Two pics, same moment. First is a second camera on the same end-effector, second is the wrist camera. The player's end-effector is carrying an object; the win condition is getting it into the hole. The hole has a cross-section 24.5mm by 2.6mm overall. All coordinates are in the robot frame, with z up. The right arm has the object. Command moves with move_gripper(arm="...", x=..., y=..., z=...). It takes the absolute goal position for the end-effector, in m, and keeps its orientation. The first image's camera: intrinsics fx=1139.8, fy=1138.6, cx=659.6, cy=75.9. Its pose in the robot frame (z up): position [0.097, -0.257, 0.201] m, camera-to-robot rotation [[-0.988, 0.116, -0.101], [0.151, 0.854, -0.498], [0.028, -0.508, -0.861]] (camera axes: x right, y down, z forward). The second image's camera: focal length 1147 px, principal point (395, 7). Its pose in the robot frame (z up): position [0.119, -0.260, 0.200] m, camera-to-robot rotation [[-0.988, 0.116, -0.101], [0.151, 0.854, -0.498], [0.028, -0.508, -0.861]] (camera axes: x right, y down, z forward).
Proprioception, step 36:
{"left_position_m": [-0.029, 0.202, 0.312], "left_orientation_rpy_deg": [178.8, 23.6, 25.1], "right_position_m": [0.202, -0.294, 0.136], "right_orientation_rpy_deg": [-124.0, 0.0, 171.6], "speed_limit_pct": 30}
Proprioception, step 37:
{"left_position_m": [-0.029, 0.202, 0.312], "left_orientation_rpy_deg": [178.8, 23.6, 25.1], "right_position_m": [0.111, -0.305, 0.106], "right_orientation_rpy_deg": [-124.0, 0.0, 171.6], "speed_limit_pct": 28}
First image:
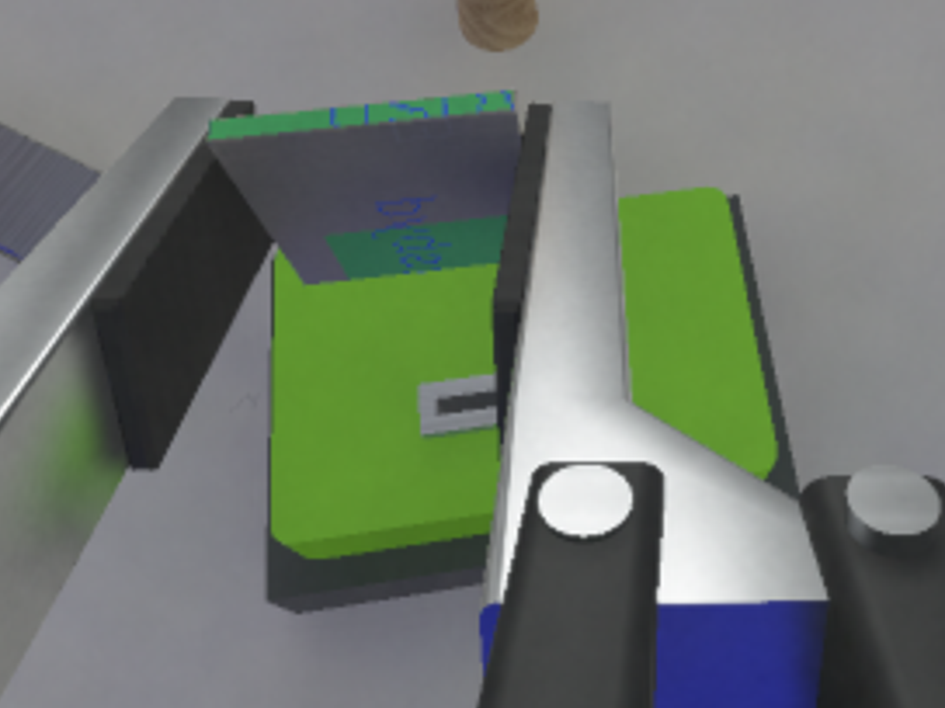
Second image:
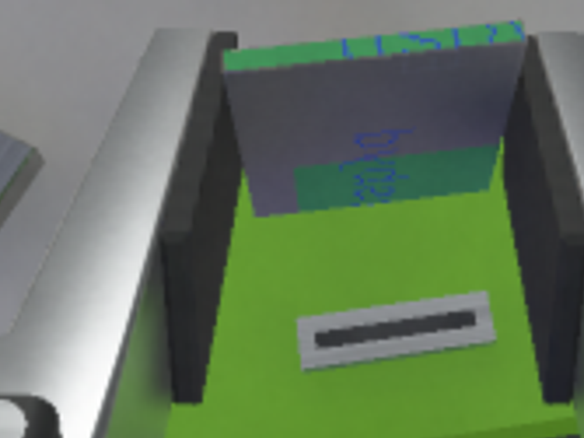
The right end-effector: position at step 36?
[0.202, -0.294, 0.136]

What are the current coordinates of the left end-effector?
[-0.029, 0.202, 0.312]
